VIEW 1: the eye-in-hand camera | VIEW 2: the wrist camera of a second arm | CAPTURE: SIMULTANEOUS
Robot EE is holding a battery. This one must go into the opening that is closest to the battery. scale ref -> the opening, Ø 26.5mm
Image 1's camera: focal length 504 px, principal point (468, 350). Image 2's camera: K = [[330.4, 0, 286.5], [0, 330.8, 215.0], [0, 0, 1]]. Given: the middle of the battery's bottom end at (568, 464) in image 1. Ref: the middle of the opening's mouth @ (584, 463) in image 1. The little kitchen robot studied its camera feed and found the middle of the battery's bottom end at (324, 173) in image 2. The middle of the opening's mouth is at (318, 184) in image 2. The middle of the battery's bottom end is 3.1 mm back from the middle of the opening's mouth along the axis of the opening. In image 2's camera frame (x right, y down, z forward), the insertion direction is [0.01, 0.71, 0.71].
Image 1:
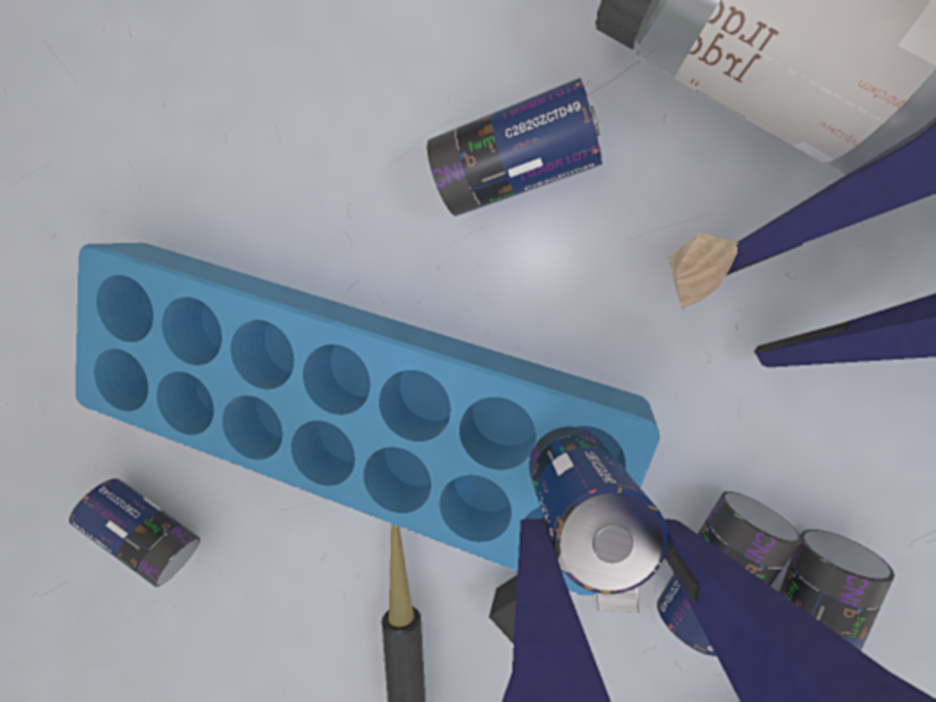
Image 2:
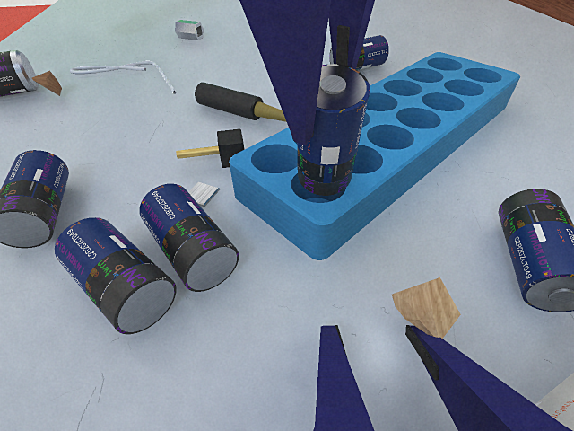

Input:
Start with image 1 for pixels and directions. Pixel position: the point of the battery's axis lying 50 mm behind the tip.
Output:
(611, 542)
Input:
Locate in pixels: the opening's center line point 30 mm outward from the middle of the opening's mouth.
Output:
(582, 511)
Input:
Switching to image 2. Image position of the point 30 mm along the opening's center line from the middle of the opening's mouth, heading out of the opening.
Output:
(322, 128)
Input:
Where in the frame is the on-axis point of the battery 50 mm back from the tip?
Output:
(332, 86)
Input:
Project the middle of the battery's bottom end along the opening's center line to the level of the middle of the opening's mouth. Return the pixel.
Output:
(324, 178)
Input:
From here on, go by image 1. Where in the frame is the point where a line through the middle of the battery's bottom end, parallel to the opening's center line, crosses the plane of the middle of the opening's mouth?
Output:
(568, 460)
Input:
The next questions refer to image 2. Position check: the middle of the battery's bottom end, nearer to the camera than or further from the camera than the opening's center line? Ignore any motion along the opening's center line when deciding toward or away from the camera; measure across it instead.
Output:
Further
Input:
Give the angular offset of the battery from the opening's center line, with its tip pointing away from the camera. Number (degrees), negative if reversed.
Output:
15
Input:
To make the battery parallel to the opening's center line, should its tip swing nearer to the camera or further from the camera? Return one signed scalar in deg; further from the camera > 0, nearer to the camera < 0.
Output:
-15
